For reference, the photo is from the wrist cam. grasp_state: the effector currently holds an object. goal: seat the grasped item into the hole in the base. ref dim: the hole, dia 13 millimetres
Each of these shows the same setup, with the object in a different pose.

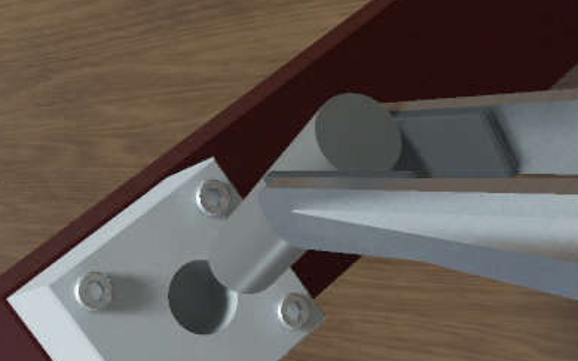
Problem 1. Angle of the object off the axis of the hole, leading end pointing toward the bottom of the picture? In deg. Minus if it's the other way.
13
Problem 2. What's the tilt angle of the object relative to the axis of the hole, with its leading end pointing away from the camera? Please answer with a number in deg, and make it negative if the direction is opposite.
4
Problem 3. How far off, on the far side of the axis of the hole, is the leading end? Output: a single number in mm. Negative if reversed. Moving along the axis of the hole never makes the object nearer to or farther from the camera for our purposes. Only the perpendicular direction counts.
-2.8
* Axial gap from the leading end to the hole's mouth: 24.2 mm

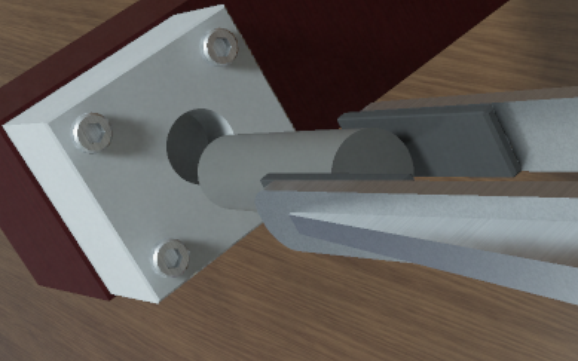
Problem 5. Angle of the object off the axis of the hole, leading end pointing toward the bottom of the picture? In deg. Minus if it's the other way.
0
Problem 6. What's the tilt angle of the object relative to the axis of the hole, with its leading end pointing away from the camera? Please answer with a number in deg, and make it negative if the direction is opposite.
5
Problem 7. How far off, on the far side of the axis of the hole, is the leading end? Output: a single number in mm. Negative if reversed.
-3.3
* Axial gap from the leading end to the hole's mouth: 18.2 mm

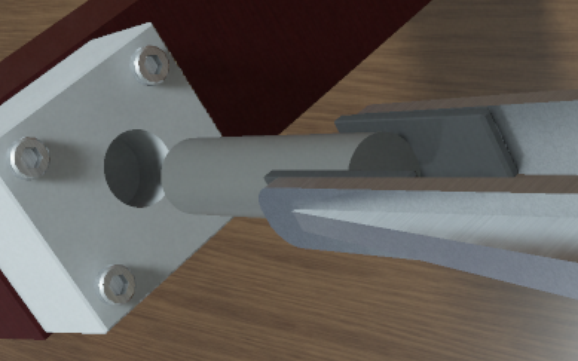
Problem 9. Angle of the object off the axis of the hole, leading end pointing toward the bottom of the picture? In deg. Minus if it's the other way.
-4
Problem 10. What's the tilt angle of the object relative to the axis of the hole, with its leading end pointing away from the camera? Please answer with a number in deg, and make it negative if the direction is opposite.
3
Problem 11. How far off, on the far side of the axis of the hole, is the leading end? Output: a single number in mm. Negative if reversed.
-0.6
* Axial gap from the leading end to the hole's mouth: 17.1 mm

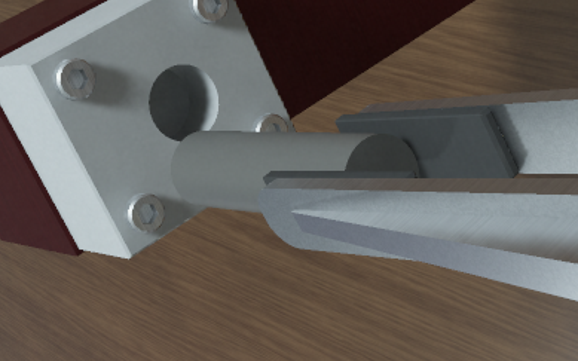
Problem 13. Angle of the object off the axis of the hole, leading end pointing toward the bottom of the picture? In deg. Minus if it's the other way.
0
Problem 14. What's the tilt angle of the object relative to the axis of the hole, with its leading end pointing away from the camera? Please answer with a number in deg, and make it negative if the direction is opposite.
0
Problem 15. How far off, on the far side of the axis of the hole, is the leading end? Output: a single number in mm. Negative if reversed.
-4.5
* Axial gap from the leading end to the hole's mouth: 16.3 mm

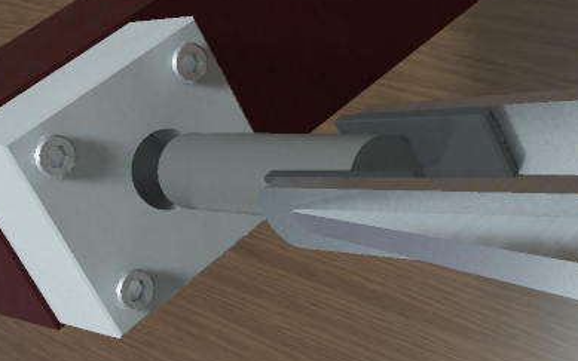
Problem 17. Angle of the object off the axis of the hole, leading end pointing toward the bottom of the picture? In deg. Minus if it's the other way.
0
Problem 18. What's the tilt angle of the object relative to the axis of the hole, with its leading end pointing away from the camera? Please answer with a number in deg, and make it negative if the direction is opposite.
0
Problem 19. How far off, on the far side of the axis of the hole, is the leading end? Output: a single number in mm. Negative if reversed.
0.1
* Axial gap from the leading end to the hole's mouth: 7.0 mm

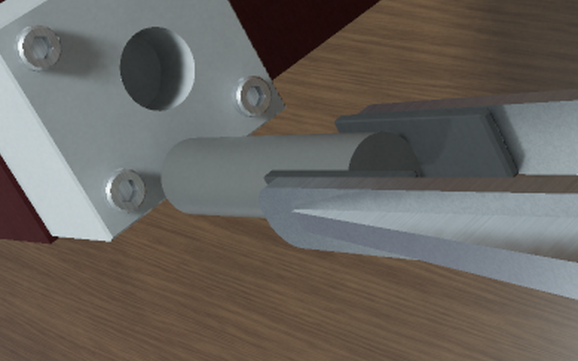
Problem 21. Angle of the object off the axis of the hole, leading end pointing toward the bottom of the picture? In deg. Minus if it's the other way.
0
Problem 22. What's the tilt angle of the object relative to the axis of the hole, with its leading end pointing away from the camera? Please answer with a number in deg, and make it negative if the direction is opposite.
0
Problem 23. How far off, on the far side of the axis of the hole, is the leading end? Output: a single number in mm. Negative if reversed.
3.8
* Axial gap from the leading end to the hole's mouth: 2.6 mm

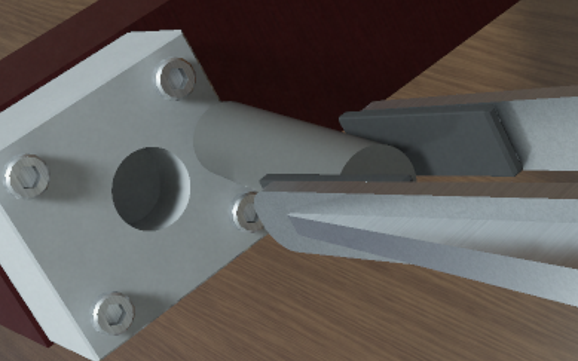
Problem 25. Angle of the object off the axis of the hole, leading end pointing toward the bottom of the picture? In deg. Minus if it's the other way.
-6
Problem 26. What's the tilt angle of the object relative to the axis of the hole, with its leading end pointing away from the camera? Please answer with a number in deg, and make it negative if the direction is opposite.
3
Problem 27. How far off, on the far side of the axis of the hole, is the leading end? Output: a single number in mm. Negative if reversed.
11.0
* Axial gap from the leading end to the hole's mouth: 1.4 mm
